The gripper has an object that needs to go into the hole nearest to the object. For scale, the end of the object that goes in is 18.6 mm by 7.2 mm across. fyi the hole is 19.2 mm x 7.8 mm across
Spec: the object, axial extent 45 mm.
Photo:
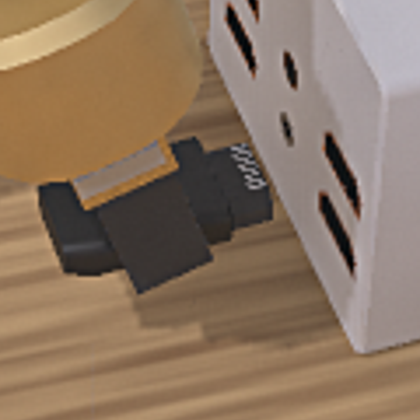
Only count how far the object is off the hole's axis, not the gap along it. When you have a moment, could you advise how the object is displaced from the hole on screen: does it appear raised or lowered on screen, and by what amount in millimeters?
Raised, 3.0 mm

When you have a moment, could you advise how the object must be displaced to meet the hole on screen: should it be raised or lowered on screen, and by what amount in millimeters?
Lowered, 3.0 mm

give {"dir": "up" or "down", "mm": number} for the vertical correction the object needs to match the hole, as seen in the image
{"dir": "down", "mm": 3.0}
